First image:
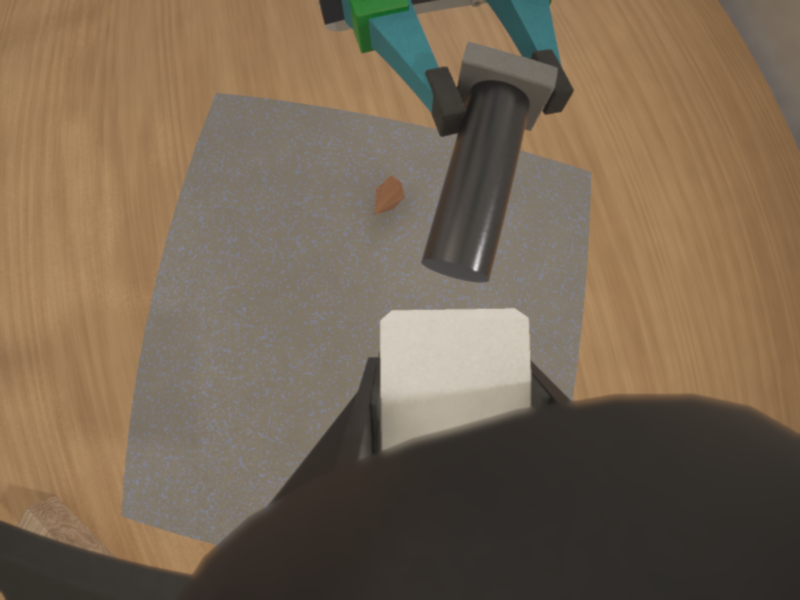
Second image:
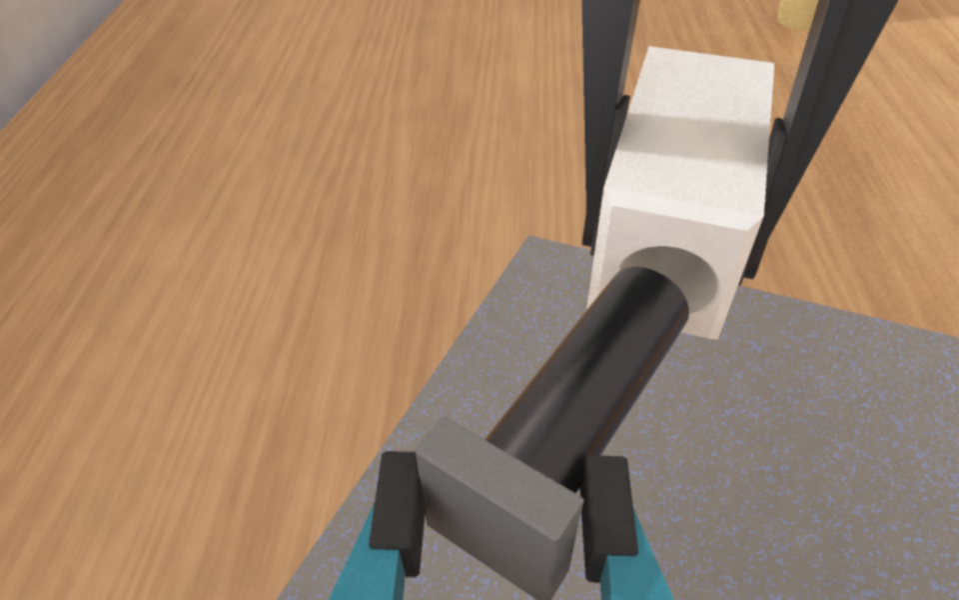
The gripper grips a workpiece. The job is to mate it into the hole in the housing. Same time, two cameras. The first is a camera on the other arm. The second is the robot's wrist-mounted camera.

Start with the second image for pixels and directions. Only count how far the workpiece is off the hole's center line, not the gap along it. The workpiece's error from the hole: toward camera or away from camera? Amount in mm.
Toward camera, 5.5 mm.

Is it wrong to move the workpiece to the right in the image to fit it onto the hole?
No

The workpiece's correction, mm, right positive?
3.1 mm

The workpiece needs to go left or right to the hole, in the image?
Right

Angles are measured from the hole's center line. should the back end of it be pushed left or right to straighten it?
right

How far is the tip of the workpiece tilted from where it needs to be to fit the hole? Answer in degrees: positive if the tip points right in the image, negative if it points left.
+17°
